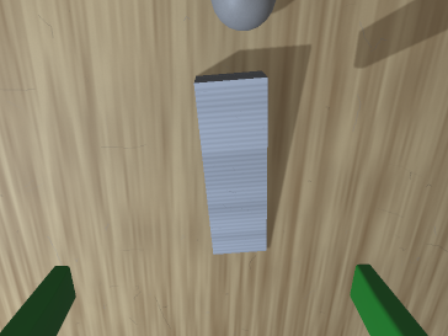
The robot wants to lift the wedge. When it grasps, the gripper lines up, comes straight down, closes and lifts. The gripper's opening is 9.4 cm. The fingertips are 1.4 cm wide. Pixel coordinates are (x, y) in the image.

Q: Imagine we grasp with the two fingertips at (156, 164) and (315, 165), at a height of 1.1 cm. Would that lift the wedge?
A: Yes
